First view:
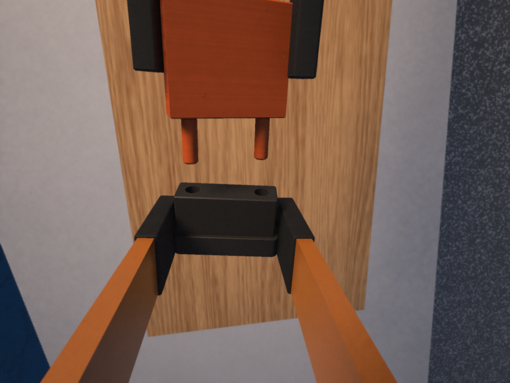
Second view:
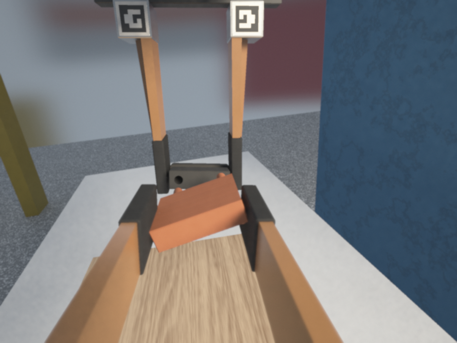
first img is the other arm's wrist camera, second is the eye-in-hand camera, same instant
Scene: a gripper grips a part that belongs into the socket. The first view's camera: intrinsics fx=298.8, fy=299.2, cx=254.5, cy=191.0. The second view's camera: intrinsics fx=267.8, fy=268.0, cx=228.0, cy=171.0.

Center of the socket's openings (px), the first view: (227, 190)
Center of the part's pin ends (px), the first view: (227, 160)
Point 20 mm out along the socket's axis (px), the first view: (227, 136)
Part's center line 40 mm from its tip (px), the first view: (228, 27)
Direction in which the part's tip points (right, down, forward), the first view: [-0.04, 0.94, 0.35]
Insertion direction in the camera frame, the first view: [-0.05, 0.88, 0.48]
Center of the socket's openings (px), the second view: (199, 180)
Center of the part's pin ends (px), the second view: (199, 184)
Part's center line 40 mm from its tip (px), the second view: (199, 218)
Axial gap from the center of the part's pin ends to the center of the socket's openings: 11.6 mm
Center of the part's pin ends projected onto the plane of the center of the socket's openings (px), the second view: (199, 180)
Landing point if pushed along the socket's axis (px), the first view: (227, 190)
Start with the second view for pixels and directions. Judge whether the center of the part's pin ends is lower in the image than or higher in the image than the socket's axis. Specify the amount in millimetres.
0.0 mm
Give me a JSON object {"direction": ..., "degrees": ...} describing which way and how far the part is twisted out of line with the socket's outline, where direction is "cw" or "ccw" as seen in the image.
{"direction": "ccw", "degrees": 21}
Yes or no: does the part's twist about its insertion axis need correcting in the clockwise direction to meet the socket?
Yes
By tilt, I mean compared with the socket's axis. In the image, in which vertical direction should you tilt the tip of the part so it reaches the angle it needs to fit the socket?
Down
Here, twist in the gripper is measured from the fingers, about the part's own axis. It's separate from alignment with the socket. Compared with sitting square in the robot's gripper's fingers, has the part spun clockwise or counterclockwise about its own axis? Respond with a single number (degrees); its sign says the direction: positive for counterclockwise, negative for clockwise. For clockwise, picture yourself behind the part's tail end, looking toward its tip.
+21
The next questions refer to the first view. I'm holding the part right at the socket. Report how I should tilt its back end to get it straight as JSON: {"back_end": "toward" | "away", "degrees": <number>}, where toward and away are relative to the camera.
{"back_end": "toward", "degrees": 8}
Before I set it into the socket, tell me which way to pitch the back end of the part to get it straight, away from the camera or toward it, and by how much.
Toward the camera by 8°
